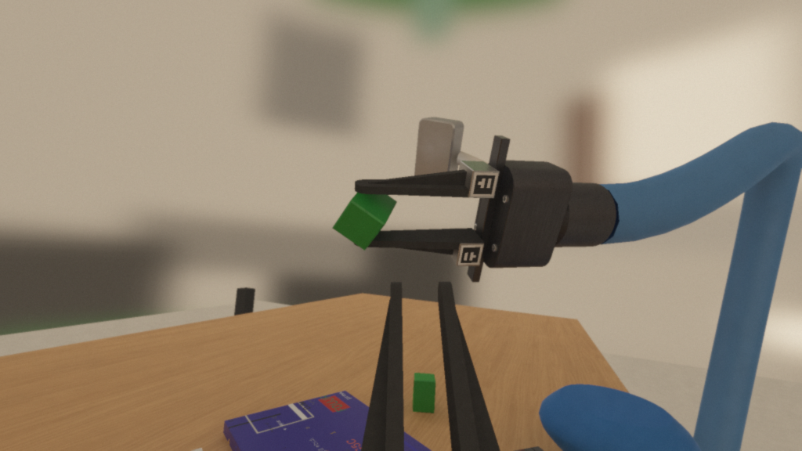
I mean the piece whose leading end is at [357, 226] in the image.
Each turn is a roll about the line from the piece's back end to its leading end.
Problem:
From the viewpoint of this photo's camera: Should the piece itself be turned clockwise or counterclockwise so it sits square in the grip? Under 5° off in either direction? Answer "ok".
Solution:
counterclockwise
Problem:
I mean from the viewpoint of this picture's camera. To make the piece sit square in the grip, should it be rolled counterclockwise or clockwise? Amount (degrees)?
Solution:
30.4° counterclockwise
